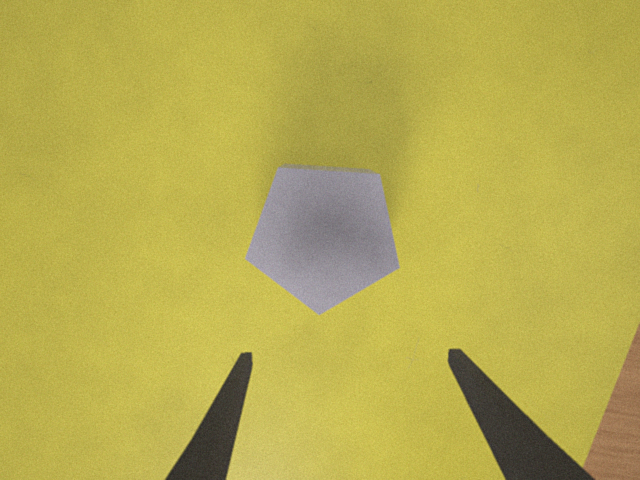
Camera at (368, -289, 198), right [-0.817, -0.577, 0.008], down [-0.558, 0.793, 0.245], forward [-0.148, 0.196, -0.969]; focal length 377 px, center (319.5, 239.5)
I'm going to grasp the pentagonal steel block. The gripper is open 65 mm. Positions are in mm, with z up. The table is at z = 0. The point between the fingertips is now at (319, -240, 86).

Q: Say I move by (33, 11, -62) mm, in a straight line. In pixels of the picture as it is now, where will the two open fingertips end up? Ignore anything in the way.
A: (203, 269) and (337, 267)

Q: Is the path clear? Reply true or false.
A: false

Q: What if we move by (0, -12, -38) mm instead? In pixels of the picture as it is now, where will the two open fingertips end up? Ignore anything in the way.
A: (282, 288) and (436, 285)

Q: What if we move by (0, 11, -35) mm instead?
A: (252, 332) and (404, 329)

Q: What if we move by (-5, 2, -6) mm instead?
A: (265, 359) and (449, 356)

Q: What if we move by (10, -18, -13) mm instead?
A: (261, 284) and (446, 281)
